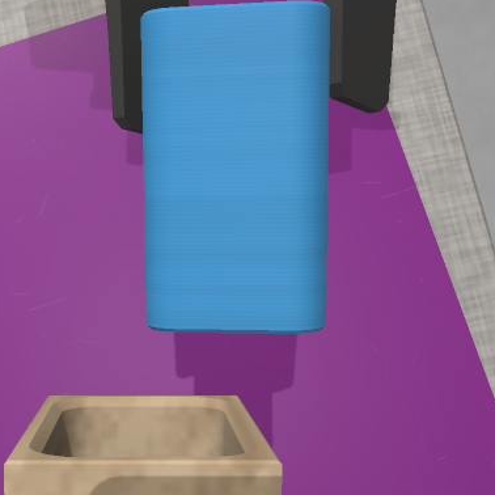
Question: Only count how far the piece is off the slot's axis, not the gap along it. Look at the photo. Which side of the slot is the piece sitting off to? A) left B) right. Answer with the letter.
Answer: B
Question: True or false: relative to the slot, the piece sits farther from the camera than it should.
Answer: True
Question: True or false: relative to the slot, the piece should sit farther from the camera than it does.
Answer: False
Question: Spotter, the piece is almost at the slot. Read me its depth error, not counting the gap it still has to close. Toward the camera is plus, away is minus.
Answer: -6.0 mm
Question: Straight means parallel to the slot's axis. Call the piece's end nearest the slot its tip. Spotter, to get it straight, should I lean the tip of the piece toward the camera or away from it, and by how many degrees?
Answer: Toward the camera, 5°
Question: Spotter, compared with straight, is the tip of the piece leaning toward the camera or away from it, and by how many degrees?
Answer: Away from the camera, 5°
